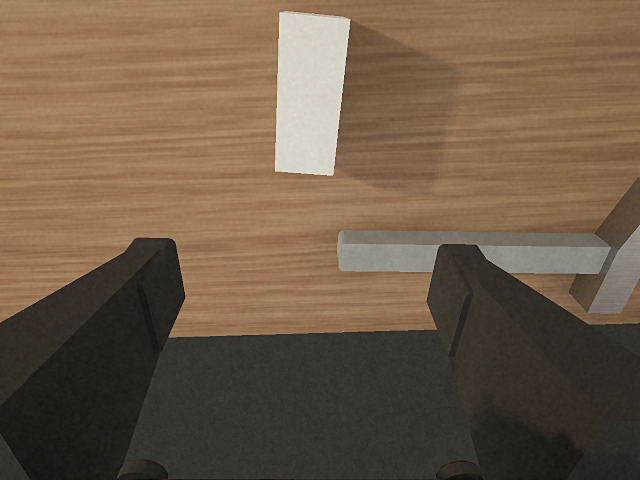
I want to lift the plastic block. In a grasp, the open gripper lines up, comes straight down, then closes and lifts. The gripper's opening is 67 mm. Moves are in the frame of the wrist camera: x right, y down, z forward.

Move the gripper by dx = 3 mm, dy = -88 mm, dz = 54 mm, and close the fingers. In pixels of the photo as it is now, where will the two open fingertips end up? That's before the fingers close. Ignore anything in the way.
[236, 42] and [400, 48]

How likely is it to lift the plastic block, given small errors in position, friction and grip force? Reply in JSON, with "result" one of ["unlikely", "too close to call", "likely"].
{"result": "likely"}
